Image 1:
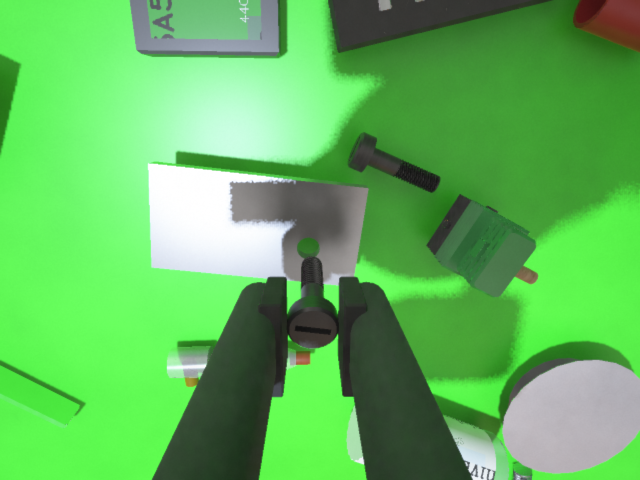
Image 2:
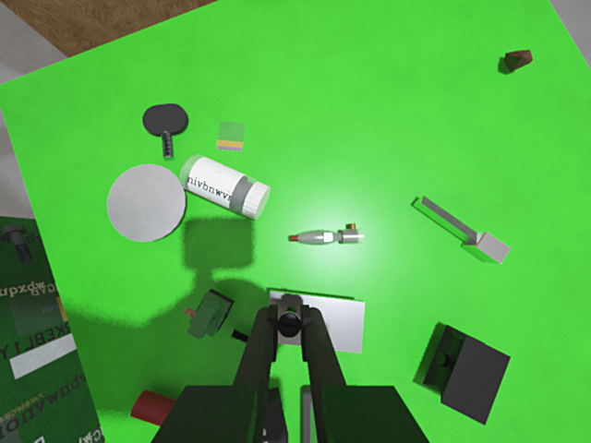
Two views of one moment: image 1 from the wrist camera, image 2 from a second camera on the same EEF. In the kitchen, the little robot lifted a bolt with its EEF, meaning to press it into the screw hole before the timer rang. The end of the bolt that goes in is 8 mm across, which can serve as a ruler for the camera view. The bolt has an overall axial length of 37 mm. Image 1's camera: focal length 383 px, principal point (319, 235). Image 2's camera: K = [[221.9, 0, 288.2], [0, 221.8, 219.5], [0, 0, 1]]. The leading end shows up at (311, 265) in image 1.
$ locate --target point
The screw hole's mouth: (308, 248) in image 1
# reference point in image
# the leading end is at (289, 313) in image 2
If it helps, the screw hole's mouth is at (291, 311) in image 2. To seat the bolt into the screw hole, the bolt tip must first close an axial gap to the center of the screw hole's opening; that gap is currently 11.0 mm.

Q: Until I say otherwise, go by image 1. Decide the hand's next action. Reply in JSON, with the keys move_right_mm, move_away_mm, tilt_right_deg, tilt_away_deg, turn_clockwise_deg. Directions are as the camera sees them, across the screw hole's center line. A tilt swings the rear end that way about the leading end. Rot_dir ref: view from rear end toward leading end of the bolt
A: {"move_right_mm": -1.4, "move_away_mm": -2.4, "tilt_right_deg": 0, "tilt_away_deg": -6, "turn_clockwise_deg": 0}
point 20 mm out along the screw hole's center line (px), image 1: (308, 269)
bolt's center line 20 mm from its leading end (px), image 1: (312, 295)
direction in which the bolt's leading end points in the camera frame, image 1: [-0.03, -0.43, 0.90]
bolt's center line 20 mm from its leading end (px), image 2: (289, 319)
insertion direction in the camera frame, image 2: [0.01, 0.10, 1.00]
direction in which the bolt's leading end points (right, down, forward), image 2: [0.01, 0.20, 0.98]
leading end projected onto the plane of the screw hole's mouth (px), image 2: (289, 309)
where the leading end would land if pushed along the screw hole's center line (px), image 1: (311, 253)
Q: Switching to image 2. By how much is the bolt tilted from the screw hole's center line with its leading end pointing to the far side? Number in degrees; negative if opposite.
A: 6
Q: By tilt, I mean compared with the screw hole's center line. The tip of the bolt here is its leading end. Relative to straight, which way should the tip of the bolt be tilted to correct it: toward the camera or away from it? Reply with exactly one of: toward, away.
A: toward
